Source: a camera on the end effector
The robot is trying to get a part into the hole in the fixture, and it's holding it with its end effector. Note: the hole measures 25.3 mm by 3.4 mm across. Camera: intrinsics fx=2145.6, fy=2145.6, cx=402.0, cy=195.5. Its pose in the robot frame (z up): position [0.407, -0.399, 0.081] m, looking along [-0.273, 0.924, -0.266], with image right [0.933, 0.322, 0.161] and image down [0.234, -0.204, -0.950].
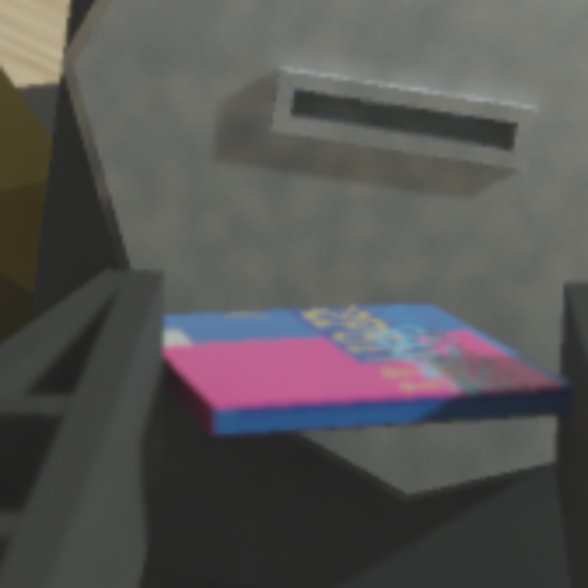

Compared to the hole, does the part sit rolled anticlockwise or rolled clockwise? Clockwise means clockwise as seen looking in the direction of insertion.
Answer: anticlockwise

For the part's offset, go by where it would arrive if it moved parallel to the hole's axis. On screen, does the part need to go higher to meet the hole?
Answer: No

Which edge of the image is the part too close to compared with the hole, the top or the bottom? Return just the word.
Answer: top

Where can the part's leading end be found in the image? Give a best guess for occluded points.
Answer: (281, 323)

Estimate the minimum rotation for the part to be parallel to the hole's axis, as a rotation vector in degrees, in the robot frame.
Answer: [10, 4, -14]

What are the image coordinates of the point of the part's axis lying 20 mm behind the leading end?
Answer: (348, 373)

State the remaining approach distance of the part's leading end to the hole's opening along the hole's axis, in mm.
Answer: Unclear when looking along the axis: about 56 to 81 mm. A look from the side would help.

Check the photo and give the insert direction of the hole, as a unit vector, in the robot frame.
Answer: [-0.34, 0.94, 0.00]

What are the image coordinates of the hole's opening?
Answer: (404, 120)

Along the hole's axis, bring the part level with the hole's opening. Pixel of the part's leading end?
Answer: (308, 101)

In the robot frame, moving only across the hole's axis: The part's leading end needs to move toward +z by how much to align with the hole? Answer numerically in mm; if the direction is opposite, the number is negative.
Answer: 0

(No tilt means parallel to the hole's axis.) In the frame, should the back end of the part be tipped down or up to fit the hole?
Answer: down

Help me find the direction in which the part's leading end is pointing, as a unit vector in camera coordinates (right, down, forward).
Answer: [-0.29, -0.12, 0.95]
